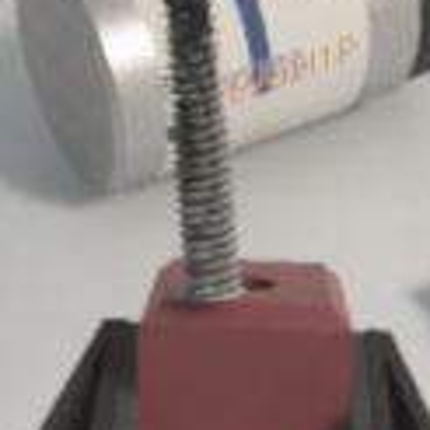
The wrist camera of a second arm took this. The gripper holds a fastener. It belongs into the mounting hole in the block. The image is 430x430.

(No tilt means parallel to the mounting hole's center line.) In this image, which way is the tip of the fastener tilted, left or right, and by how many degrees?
Right, 7 degrees
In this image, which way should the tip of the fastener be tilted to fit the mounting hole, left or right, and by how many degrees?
Left, 7 degrees
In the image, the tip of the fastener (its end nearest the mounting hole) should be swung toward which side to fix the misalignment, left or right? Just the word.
left
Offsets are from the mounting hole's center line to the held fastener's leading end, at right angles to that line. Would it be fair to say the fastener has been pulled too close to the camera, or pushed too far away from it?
pulled
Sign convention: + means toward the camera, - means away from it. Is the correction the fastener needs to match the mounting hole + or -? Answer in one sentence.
The correction is -.
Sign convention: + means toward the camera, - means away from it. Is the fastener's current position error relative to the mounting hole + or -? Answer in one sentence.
The error is +.
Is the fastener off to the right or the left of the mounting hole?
It's off to the left.
